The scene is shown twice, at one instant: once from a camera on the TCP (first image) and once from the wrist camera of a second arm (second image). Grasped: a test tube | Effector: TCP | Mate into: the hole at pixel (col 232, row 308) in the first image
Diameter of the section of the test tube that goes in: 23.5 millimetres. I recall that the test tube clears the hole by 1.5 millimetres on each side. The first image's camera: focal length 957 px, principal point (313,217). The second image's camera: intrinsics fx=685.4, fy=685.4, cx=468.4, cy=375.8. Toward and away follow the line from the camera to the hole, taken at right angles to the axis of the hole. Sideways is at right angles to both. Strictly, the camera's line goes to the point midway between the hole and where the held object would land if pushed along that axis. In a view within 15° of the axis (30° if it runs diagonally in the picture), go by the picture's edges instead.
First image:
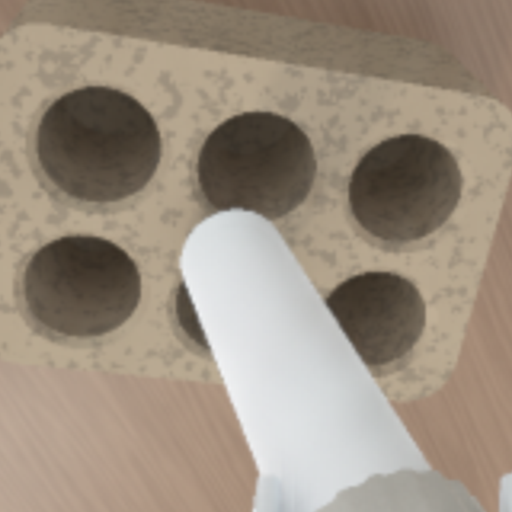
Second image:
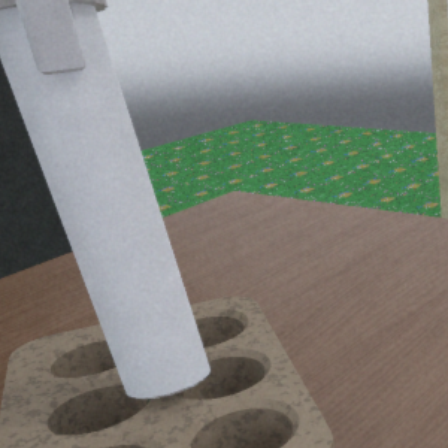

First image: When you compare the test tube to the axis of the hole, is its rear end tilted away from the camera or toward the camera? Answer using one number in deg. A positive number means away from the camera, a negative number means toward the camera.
1

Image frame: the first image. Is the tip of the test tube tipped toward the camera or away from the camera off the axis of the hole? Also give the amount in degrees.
Toward, 1°

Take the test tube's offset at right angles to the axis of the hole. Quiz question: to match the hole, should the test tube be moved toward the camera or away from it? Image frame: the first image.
Away from it

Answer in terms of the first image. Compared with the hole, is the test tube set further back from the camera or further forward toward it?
Further forward

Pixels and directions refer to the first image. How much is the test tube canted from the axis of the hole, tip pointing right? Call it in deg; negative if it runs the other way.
-10

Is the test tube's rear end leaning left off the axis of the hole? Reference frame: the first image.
No

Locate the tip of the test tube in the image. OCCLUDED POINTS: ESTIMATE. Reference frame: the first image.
(232,256)

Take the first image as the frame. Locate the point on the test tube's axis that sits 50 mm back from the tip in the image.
(292,374)

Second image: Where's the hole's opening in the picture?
(219,372)

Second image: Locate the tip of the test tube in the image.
(170,383)

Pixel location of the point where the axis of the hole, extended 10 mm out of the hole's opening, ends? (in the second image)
(211,343)

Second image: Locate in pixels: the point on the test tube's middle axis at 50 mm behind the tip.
(110,211)

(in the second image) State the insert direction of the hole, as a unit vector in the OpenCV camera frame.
[0.04, 0.86, 0.52]

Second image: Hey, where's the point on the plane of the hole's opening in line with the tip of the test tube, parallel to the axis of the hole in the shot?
(171,388)

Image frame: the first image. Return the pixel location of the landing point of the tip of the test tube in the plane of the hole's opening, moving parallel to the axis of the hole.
(231,252)

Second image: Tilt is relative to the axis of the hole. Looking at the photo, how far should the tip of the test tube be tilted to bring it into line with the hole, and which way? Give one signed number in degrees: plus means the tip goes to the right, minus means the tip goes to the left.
-2°
